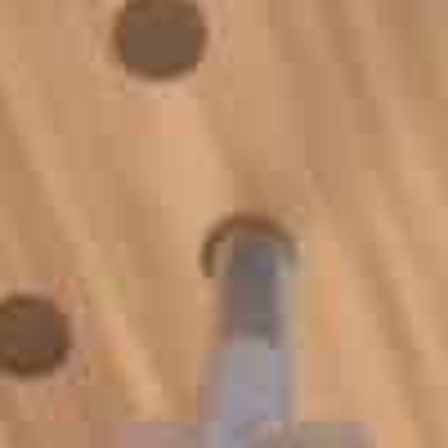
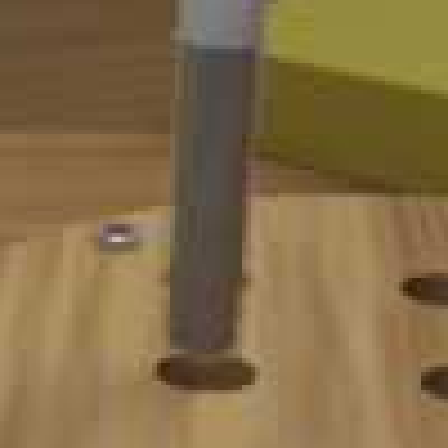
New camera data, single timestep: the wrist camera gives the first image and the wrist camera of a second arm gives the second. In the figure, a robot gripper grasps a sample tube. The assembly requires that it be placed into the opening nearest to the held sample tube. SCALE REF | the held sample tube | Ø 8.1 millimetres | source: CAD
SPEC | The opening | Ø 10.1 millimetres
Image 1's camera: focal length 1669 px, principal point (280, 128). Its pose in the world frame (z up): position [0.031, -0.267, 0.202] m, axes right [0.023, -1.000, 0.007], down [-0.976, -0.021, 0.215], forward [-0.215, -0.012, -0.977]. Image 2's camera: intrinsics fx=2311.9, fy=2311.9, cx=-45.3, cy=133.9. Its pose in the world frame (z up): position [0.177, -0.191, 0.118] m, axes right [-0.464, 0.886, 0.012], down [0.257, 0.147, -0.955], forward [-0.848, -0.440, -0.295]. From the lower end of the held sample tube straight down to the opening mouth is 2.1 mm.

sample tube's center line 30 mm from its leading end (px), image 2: (219, 53)
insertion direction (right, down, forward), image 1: [-0.01, -0.22, 0.98]
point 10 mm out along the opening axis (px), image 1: (245, 285)
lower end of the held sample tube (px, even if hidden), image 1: (252, 263)
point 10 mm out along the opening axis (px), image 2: (210, 276)
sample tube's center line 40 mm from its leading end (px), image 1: (246, 420)
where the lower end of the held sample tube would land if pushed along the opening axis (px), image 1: (252, 257)
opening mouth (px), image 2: (206, 372)
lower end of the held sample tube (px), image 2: (201, 350)
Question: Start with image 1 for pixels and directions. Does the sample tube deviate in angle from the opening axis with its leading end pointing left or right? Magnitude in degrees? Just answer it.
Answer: 0 degrees
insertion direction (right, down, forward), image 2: [-0.01, 0.96, 0.30]
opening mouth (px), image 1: (246, 256)
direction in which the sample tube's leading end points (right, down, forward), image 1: [0.00, -0.25, 0.97]
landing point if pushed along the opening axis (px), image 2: (200, 370)
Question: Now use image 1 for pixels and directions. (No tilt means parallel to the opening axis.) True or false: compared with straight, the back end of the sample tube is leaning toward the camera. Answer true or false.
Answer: false
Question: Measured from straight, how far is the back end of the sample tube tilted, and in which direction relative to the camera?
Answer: 2°, away from the camera
